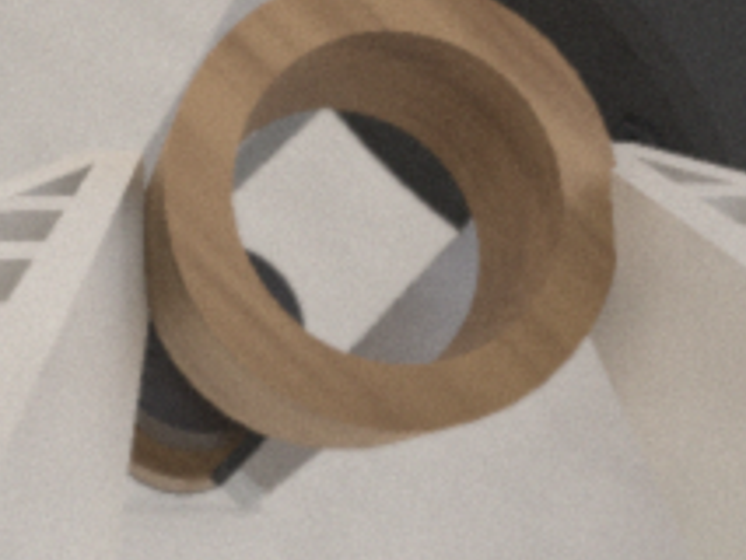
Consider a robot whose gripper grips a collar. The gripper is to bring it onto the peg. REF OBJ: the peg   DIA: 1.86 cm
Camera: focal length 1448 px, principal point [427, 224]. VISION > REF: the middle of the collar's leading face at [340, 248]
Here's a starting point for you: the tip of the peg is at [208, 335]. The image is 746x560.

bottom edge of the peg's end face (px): [205, 433]
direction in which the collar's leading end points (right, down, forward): [-0.28, 0.21, 0.94]
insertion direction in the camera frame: [-0.19, 0.21, 0.96]
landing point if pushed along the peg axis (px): [325, 272]
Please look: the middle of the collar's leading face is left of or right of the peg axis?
right
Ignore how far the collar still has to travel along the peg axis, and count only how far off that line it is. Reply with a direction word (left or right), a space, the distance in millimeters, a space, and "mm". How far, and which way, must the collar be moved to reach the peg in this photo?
left 11.0 mm
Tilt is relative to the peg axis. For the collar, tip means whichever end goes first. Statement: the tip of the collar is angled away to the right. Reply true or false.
false
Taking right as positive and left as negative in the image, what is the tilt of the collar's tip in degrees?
-5°
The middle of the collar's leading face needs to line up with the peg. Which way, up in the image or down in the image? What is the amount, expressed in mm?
down, 6.6 mm
